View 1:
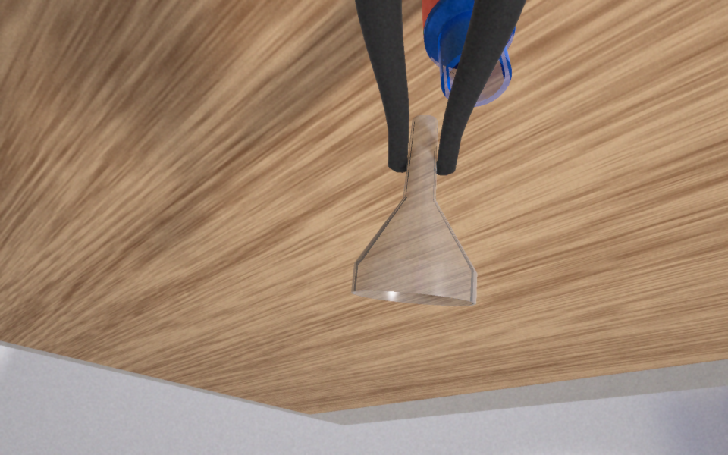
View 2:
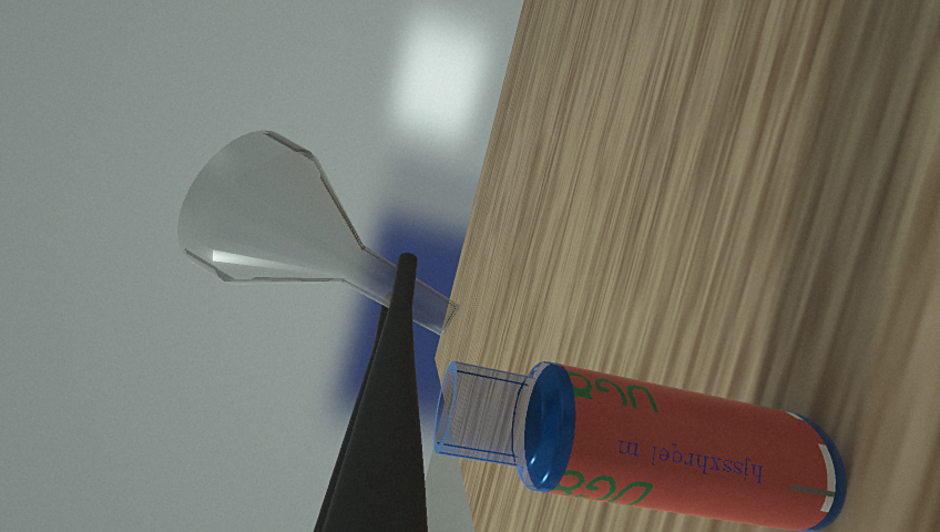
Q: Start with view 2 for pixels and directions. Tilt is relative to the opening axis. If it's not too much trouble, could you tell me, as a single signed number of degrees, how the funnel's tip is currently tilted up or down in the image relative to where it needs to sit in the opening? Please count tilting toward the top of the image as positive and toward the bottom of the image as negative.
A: -19°
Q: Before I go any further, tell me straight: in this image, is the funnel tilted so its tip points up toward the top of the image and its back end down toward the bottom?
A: No
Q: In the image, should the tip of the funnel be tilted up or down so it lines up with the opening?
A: up
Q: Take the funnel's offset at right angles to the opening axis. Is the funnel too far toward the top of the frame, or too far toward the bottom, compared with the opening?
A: Too far toward the top
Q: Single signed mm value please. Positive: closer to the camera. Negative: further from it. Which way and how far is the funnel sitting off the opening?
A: 5
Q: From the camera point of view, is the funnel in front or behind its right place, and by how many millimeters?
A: In front, 5 mm
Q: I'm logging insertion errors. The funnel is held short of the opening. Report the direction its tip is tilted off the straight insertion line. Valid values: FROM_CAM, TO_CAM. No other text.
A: TO_CAM
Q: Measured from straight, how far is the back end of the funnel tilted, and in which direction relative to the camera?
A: 8°, away from the camera
